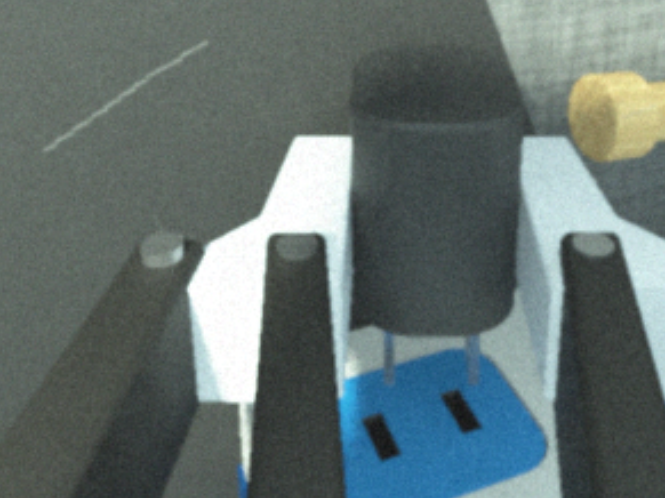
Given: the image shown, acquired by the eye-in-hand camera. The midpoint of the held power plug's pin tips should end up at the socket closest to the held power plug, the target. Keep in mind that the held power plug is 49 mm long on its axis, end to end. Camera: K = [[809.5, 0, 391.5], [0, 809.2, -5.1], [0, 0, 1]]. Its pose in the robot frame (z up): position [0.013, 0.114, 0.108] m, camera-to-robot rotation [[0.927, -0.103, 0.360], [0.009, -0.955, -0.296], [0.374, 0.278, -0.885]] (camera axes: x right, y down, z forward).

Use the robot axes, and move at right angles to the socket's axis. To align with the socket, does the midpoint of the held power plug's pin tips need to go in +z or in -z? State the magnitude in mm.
+z, 7 mm

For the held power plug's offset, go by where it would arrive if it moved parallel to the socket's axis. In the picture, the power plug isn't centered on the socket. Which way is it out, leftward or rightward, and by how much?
Rightward, 1 mm

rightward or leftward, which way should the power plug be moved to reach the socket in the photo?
leftward

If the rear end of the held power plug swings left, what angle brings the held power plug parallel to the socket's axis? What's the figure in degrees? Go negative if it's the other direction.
-1

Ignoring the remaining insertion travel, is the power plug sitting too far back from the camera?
Yes.

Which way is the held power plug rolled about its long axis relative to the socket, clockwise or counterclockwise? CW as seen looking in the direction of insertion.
clockwise

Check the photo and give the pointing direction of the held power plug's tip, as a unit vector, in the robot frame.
[0.01, -1.00, 0.00]

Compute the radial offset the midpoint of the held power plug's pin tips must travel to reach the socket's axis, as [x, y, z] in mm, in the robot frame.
[-4.4, 0.0, 6.8]

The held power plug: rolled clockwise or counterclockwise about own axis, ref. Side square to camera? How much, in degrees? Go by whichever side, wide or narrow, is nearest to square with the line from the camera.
counterclockwise, 3°

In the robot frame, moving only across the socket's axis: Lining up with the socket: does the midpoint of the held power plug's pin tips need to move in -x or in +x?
-x

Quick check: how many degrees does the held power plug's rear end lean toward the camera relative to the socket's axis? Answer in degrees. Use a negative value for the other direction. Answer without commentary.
0

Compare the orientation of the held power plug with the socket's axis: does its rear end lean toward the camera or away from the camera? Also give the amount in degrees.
0°
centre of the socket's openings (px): (421, 423)
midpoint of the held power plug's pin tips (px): (430, 371)
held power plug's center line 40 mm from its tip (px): (434, 138)
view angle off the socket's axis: 45°
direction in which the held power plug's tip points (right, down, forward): [0.00, 0.95, 0.30]
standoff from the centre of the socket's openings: 2 mm
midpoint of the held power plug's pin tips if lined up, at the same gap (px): (421, 412)
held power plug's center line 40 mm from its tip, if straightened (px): (436, 137)
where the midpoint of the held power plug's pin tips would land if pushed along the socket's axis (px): (429, 381)
